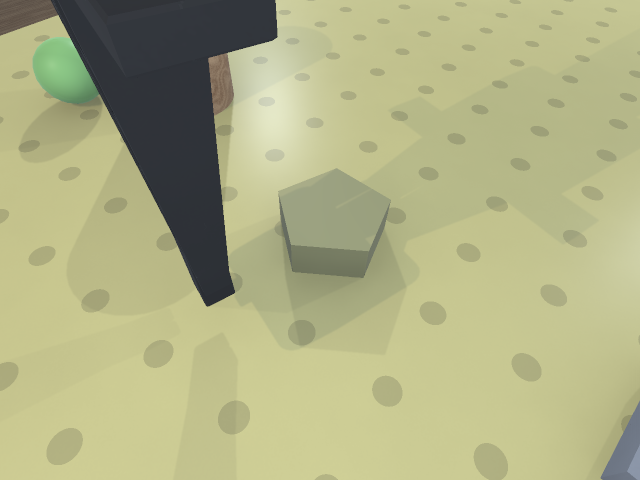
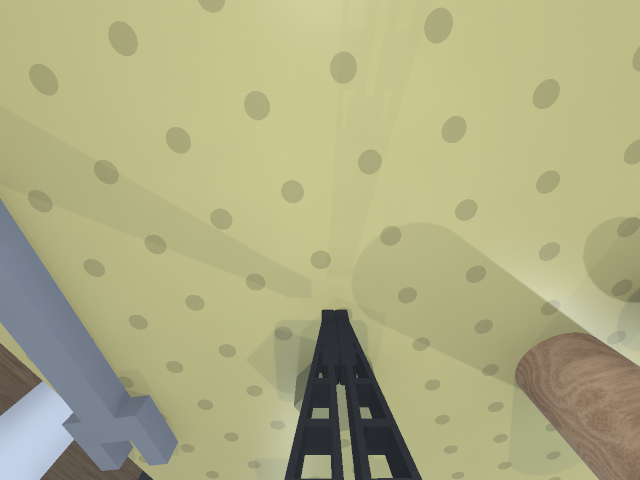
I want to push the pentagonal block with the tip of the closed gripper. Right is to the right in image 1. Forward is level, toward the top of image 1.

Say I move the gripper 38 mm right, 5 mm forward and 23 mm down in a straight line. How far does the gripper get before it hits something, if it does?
About 27 mm
